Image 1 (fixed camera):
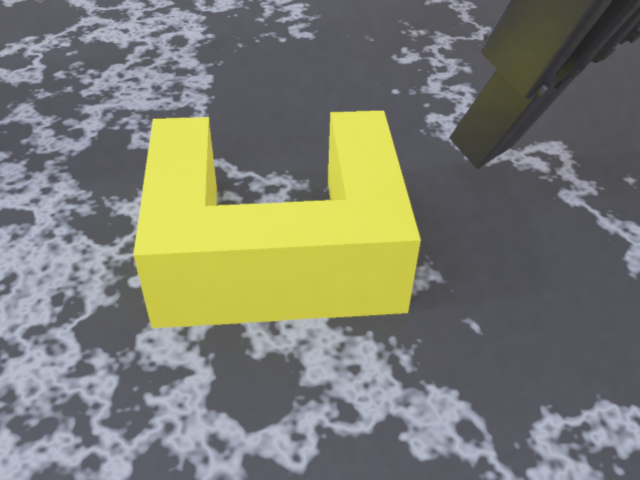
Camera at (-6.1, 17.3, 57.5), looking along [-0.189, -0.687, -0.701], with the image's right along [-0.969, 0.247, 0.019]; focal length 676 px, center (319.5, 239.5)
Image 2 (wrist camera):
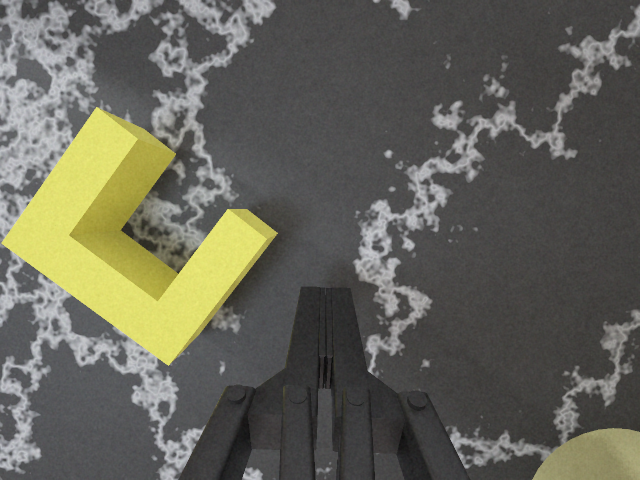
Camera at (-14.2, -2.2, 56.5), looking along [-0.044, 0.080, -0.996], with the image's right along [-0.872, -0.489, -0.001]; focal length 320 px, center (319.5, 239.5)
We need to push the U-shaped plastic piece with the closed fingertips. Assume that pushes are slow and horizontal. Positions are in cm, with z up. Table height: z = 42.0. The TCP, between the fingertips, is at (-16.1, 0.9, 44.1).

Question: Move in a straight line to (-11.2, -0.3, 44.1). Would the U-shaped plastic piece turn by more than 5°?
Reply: Yes.

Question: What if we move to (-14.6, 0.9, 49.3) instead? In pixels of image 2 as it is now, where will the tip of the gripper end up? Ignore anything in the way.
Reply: (272, 334)

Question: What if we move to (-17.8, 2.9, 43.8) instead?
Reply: (336, 359)
